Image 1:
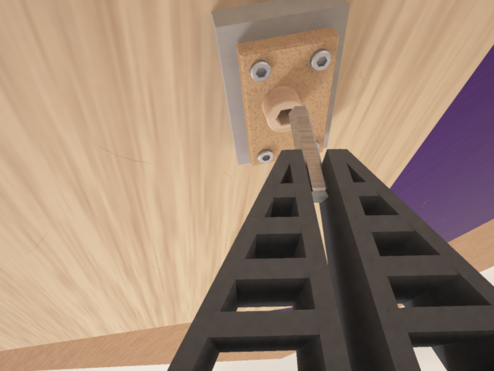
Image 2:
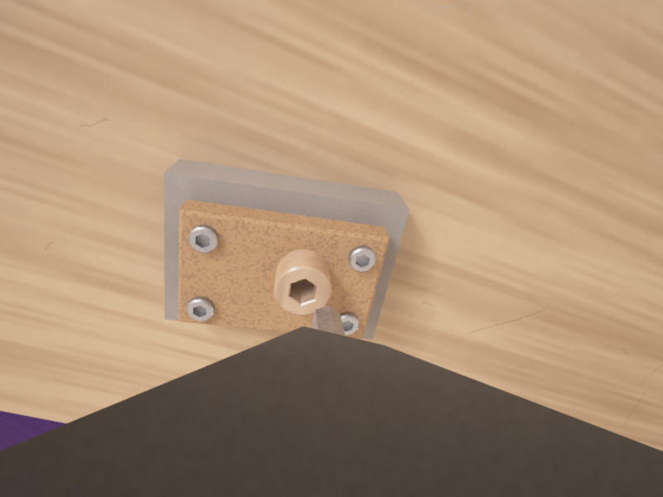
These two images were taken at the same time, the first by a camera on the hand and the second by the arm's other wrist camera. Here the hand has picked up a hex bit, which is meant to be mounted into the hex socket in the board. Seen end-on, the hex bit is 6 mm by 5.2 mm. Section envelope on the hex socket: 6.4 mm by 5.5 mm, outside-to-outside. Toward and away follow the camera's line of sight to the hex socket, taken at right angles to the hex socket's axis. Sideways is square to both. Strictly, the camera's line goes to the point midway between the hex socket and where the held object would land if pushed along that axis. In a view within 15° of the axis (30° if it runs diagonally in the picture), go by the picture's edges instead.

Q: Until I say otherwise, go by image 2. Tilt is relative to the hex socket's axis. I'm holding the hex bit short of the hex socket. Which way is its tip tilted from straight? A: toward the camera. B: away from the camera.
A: B

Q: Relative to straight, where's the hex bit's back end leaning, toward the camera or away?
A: It's leaning toward the camera.

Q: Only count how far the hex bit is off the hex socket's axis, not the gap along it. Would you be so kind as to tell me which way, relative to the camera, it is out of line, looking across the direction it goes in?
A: Away from the camera
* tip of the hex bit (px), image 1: [298, 112]
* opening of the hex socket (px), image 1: [286, 117]
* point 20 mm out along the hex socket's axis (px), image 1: [306, 161]
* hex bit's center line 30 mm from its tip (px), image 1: [316, 195]
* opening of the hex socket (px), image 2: [303, 292]
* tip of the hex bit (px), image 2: [325, 317]
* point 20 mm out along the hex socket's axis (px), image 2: [304, 357]
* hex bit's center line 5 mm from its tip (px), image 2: [327, 329]
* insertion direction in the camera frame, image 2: [-0.07, -0.44, 0.89]
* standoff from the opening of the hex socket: 5 mm
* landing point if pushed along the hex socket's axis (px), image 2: [324, 303]
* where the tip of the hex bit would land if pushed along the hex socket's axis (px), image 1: [293, 102]

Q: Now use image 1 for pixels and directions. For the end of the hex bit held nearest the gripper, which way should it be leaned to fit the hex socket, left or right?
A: right

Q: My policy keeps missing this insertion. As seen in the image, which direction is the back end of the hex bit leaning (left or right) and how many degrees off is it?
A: Left, 9 degrees
